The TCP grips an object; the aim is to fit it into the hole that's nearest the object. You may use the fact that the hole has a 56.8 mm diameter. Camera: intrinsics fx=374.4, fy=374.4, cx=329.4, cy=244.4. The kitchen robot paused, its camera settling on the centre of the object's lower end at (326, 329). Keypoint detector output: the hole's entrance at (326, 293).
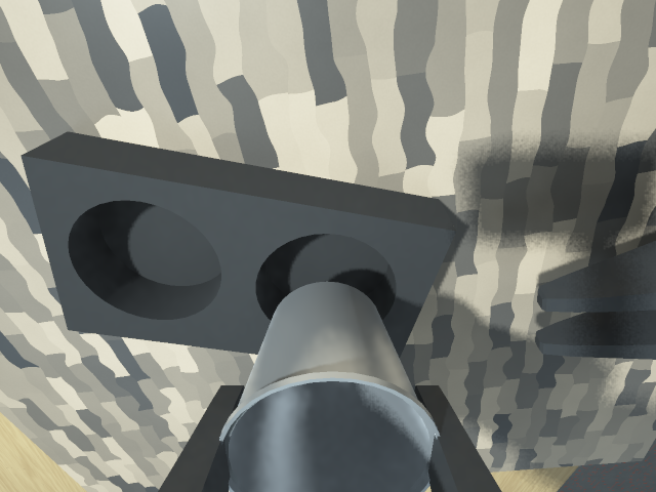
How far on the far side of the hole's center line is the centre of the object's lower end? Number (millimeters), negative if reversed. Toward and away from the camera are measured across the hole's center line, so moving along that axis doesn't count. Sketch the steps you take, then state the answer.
Leading end at (326, 329), hole at (326, 293)
Gap along the axis ≈ 10.3 mm
Pushed straight in, it lands at (326, 310)
Its miss has a component of 17.5 px further from the camera
Scale that way ≈ 1.82 px/mm
Offset = 17.5 / 1.82 = 9.6 mm
Final answer: 9.6
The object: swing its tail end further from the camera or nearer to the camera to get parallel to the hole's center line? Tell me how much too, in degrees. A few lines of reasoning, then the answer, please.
Leading end at (326, 329)
50 mm back along its center line: (329, 441)
If it were straight, that would be at (325, 458)
The difference has a component of 14.7 px nearer to the camera
At about 1.9 px/mm, that's 14.7 / 1.9 = 7.7 mm
Its tail end leans asin(7.7 / 50) = 9° that way, so its leading end points further from the camera
Final answer: 9 degrees further
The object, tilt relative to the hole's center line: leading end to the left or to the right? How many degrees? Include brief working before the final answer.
Leading end at (326, 329)
50 mm back along its center line: (329, 441)
If it were straight, that would be at (325, 458)
The difference has a component of 4.2 px to the right
At about 3.57 px/mm, that's 4.2 / 3.57 = 1.2 mm
Its tail end leans asin(1.2 / 50) = 1° that way, so its leading end points to the left
Final answer: 1 degree left
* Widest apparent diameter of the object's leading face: 109 px
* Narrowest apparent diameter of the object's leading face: 89 px
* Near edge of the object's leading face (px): (326, 281)
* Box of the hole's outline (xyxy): [255, 233, 395, 341]
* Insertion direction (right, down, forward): [0.00, -0.55, 0.83]
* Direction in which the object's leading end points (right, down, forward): [-0.03, -0.42, 0.91]
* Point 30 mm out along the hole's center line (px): (325, 351)
